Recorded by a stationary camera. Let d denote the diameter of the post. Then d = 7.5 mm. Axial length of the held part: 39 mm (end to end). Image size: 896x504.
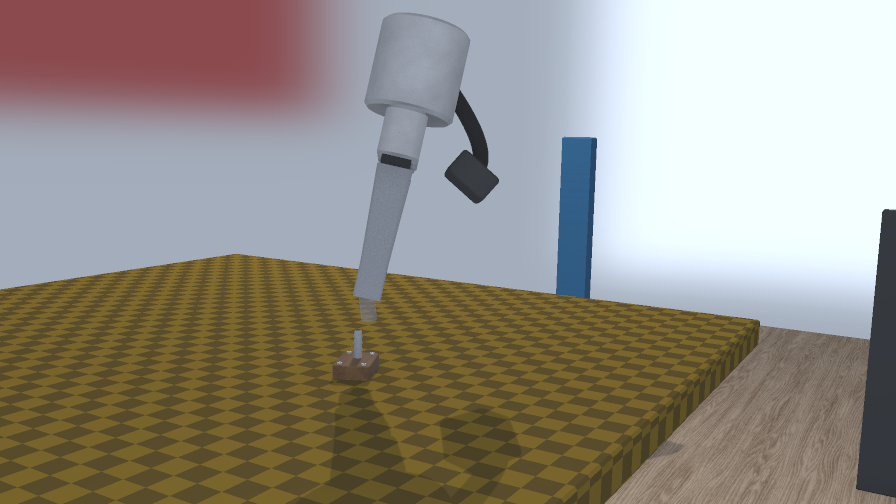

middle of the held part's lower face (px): (369,319)
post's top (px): (358,331)
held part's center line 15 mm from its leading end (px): (367,302)
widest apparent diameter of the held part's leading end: 15 px
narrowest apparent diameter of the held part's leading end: 6 px
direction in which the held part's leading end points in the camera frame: [0.07, 0.95, 0.30]
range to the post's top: 68.2 cm
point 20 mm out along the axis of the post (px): (358,307)
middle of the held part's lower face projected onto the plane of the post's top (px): (369,331)
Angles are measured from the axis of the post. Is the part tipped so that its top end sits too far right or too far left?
left
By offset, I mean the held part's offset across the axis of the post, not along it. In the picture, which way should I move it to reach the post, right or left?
left
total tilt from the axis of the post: 10°
